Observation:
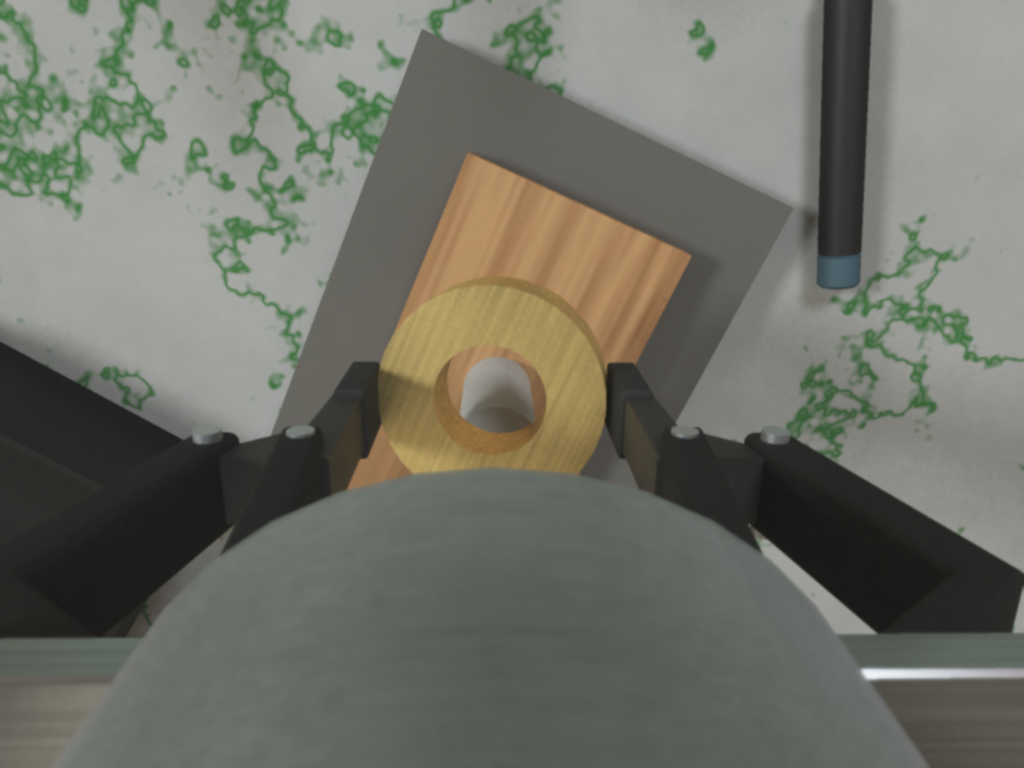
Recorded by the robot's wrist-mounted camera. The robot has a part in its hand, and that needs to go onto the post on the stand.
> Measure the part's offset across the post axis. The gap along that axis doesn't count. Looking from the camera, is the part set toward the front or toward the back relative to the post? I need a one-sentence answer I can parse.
It is set toward the front.
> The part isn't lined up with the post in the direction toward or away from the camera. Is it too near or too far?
Too near
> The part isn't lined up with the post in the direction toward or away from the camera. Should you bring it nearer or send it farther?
Farther
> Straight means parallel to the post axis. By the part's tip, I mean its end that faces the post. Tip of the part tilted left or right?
Right
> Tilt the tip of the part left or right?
Left
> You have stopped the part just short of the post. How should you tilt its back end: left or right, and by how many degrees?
Right, 8.5°
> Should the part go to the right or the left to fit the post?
It should go to the left.
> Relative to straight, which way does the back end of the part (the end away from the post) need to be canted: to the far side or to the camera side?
Far side
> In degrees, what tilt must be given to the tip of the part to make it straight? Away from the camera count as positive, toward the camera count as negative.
-3.2°
